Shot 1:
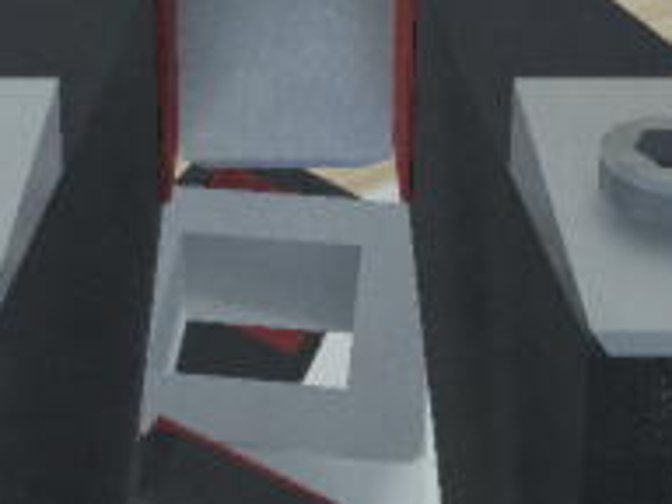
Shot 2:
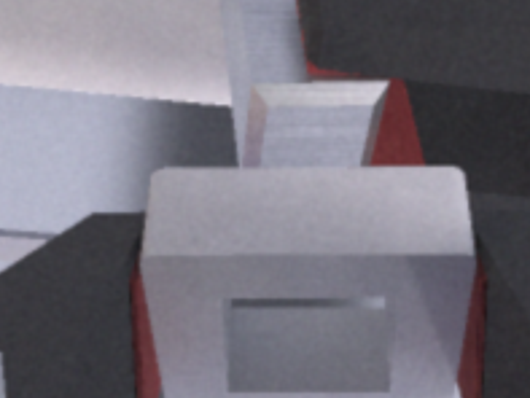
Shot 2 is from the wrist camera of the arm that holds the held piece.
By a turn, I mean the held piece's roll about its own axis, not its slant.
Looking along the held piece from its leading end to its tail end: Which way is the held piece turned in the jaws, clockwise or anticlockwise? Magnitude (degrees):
0°
